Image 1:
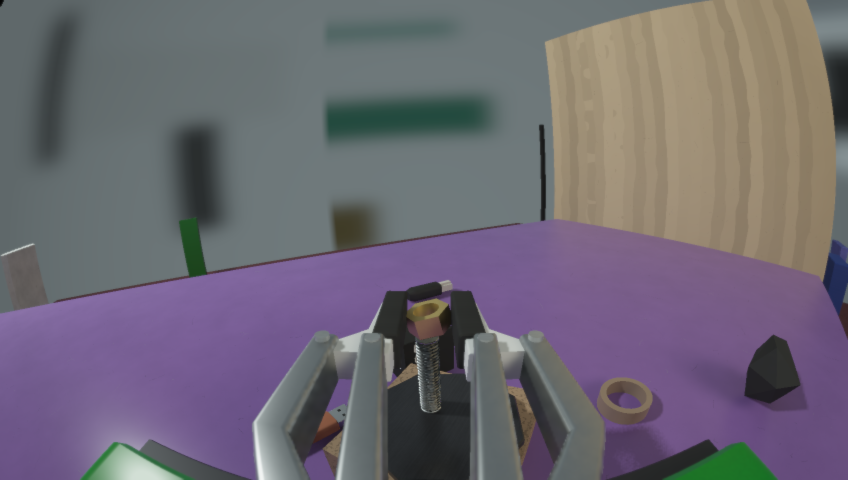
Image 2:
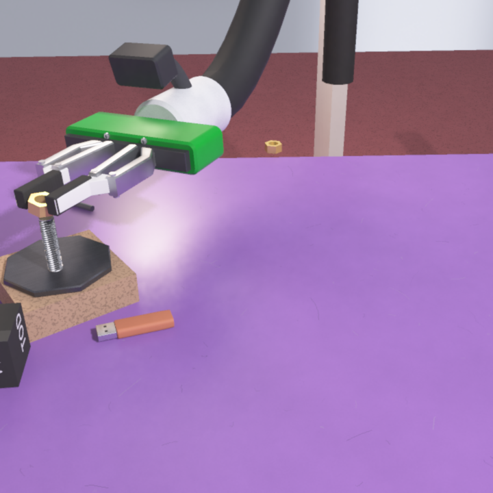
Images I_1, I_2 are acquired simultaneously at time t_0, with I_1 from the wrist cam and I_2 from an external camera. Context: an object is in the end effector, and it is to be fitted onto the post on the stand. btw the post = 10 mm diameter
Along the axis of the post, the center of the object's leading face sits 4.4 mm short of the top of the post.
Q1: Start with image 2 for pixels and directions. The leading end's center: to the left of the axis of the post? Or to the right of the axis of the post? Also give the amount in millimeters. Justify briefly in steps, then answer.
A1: Leading end at (42, 210), post at (46, 217)
Gap along the axis ≈ 4.4 mm
Pushed straight on, it lands at (43, 216)
Its miss has a component of 2.2 px to the left
Scale that way ≈ 1.61 px/mm
Offset = 2.2 / 1.61 = 1.4 mm
So: Left, 1.4 mm
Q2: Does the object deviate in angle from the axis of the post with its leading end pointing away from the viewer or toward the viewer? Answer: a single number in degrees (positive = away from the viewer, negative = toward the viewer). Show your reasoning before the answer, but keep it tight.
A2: Leading end at (42, 210)
10 mm back along its center line: (42, 197)
If it were straight, that would be at (39, 196)
The difference has a component of 0.9 px toward the viewer
At about 0.65 px/mm, that's 0.9 / 0.65 = 1.4 mm
Its upper end leans asin(1.4 / 10) = 8° that way, so its leading end points away from the viewer
So: 8
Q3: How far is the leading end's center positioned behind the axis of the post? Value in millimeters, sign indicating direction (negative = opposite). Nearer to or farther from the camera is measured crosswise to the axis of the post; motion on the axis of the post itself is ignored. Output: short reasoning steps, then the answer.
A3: Image 2: leading end at (42, 210), post at (46, 217)
Image 1: leading end at (431, 327), post at (427, 337)
Let g be the gap along the axis, d the offset away from image 2's camera, and s the offset to the right in image 2
s ≈ -1.4 mm
In image 2 it looks 4.5 mm out along the axis: 0.9 g + 0.44 d = 4.5
In image 1 it looks 3.8 mm out along the axis: 0.86 g - 0.36 d - 0.36 s = 3.8
Solving: g = 4.4 mm, d = 1.3 mm
So: 1.3
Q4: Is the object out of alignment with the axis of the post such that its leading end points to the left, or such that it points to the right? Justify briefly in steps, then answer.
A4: Leading end at (42, 210)
10 mm back along its center line: (42, 197)
If it were straight, that would be at (39, 196)
The difference has a component of 2.6 px to the right
At about 1.64 px/mm, that's 2.6 / 1.64 = 1.6 mm
Its upper end leans asin(1.6 / 10) = 9° that way, so its leading end points to the left
So: Left
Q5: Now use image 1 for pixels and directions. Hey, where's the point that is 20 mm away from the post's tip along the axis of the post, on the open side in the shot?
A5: (424, 292)
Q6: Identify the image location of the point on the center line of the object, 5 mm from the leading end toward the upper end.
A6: (428, 317)
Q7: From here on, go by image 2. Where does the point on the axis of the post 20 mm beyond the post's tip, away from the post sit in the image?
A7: (40, 188)
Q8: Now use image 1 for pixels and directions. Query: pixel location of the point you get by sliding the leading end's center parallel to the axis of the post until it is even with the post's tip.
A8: (431, 336)
